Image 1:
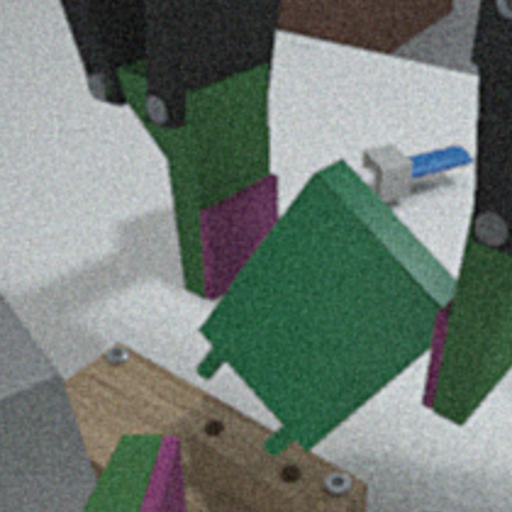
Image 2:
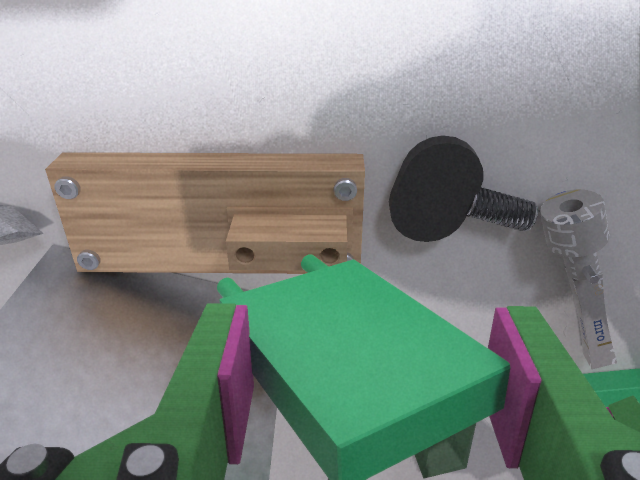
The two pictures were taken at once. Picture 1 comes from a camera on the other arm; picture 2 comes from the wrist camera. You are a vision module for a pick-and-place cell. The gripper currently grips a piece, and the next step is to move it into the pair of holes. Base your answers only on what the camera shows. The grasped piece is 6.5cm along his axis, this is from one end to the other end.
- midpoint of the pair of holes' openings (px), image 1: (250, 449)
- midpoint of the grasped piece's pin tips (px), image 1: (237, 410)
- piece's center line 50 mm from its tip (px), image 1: (352, 287)
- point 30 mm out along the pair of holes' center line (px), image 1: (240, 357)
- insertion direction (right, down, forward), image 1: [0.02, 0.74, 0.67]
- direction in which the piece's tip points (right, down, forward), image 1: [-0.49, 0.51, 0.71]
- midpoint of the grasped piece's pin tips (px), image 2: (267, 273)
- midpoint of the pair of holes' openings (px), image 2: (287, 256)
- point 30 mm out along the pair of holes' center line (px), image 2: (277, 330)
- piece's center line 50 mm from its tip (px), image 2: (379, 376)
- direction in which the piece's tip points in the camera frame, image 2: [-0.49, -0.33, 0.81]
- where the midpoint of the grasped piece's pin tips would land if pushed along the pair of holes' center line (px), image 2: (271, 251)
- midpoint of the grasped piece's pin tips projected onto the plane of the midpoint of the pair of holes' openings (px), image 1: (240, 438)
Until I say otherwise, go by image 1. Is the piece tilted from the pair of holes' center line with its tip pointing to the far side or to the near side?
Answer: far side
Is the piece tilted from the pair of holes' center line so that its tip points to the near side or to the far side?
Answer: far side
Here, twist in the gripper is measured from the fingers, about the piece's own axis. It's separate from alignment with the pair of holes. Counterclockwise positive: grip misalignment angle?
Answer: +2.9°
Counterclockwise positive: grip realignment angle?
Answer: -2.9°
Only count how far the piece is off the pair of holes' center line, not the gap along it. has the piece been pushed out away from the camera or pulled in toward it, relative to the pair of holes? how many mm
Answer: pushed out away from the camera, 4 mm
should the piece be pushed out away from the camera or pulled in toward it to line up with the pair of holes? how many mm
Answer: pulled in toward the camera, 4 mm
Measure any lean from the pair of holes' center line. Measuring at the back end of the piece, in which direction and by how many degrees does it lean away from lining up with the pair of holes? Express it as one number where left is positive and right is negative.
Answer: -28.2°
